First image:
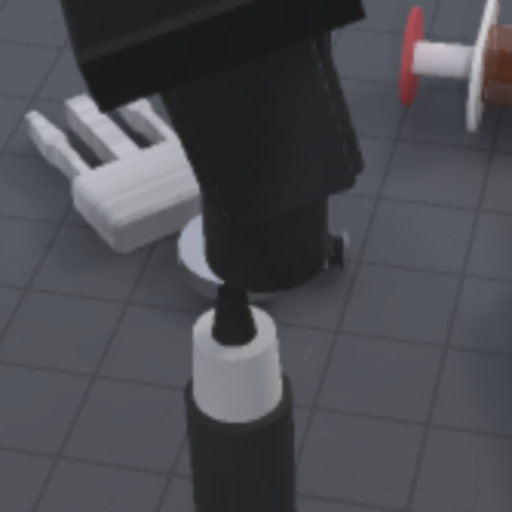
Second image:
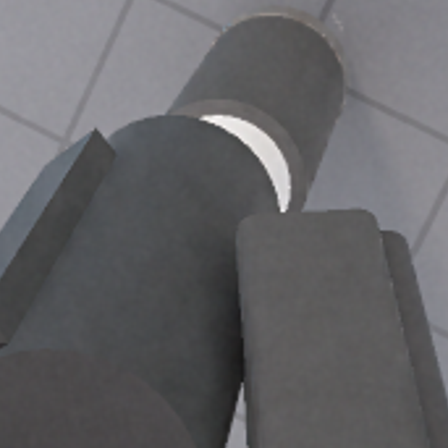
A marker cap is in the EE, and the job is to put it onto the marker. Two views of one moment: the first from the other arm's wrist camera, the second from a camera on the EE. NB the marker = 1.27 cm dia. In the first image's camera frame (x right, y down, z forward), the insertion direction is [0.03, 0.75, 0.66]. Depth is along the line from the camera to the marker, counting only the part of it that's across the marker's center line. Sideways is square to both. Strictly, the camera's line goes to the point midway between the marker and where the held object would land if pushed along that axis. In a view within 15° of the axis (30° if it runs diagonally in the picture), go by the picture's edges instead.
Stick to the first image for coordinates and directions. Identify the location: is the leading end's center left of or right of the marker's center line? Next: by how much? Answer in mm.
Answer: Right, 5.0 mm

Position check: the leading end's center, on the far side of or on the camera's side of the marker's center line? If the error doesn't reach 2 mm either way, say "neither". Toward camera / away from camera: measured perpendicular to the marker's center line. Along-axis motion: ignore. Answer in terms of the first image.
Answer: neither
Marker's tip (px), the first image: (231, 290)
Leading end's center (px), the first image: (266, 251)
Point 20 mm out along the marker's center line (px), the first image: (223, 170)
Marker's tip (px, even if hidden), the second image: (185, 250)
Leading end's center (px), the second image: (176, 215)
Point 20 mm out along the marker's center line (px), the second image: (137, 340)
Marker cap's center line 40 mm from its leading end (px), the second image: (87, 425)
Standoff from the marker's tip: 6.1 mm
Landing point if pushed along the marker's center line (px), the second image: (189, 192)
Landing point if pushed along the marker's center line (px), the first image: (268, 286)

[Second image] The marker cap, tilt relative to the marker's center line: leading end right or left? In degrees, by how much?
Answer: Left, 2°

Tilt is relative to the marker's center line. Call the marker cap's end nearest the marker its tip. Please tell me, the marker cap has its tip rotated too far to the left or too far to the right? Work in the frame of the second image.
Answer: Too far to the left.
